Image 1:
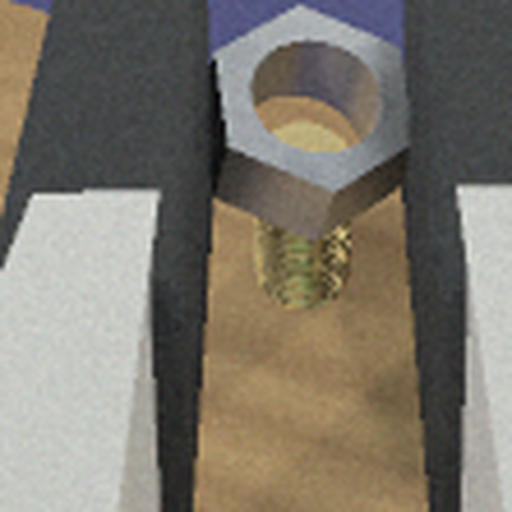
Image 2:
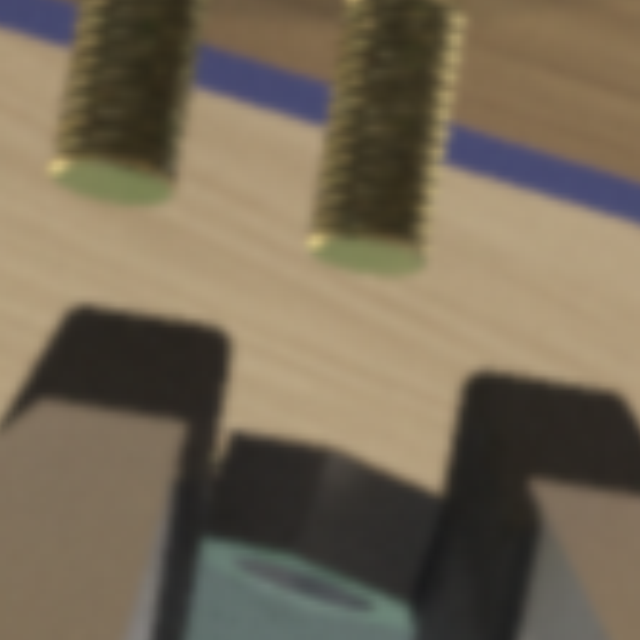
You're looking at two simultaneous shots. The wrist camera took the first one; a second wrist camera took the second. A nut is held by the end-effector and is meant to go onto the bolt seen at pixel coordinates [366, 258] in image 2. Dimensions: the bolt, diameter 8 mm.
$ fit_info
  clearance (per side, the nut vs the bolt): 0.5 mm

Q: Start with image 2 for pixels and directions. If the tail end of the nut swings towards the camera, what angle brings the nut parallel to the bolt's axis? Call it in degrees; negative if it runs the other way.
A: -0.6
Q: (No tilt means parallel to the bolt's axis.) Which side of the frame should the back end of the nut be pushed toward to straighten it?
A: Right
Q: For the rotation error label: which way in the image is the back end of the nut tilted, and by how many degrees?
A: Left, 10.6°
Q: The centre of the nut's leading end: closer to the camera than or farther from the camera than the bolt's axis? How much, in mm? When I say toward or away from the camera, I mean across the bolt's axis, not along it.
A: 9.0 mm closer
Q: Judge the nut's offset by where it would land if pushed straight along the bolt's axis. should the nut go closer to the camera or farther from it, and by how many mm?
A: farther from the camera, 9.0 mm
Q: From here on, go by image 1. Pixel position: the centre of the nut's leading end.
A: (298, 150)
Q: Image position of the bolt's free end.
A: (301, 162)
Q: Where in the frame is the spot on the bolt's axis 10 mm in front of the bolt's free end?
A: (300, 89)
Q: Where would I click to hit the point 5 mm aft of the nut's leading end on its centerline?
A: (311, 110)
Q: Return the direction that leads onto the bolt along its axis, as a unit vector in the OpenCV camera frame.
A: [-0.02, 0.63, 0.77]
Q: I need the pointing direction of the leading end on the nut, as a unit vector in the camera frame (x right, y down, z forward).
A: [-0.20, 0.62, 0.75]
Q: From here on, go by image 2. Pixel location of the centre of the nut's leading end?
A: (342, 475)
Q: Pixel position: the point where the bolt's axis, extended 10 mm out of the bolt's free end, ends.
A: (342, 411)
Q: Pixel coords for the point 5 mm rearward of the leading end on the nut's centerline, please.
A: (313, 555)
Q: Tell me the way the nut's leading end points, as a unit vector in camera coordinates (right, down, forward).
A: [0.33, -0.92, 0.19]
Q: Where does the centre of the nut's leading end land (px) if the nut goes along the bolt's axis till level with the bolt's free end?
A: (382, 216)
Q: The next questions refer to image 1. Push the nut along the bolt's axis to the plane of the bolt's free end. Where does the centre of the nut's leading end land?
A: (300, 264)
